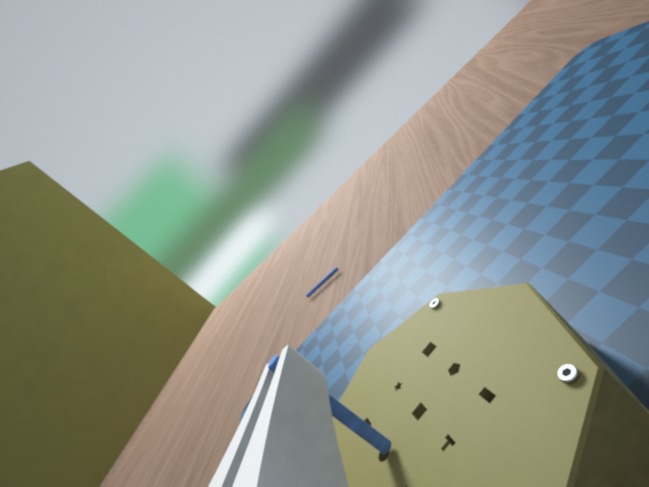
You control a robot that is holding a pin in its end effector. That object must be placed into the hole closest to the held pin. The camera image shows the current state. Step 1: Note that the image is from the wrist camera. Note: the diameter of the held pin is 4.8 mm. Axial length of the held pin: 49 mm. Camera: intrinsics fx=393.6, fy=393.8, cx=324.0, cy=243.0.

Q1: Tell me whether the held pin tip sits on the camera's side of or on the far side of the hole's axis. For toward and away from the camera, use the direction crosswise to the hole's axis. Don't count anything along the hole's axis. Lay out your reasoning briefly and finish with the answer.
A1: Leading end at (387, 447), hole at (383, 454)
Gap along the axis ≈ 1.5 mm
Pushed straight in, it lands at (390, 450)
Its miss has a component of 3.3 px towards the camera
Scale that way ≈ 1.92 px/mm
Offset = 3.3 / 1.92 = 1.7 mm
Answer: camera's side

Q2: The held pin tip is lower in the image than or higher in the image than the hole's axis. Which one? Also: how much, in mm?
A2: higher, 2.4 mm

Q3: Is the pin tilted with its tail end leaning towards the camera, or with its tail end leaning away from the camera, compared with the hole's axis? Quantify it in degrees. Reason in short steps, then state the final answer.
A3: Leading end at (387, 447)
30 mm back along its center line: (319, 396)
If it were straight, that would be at (321, 396)
The difference has a component of 2.3 px away from the camera
At about 1.39 px/mm, that's 2.3 / 1.39 = 1.7 mm
Its tail end leans asin(1.7 / 30) = 3° that way, so its leading end points towards the camera
Answer: away, 3°

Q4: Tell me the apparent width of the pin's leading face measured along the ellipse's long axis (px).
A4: 15 px

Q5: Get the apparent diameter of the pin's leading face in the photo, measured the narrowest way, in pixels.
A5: 8 px

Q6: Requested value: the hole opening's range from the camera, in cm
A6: 15.2 cm

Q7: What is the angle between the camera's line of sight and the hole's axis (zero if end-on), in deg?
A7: 54°

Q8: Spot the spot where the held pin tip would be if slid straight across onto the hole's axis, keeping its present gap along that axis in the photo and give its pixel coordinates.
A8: (380, 451)

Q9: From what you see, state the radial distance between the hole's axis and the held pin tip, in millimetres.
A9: 2.9 mm
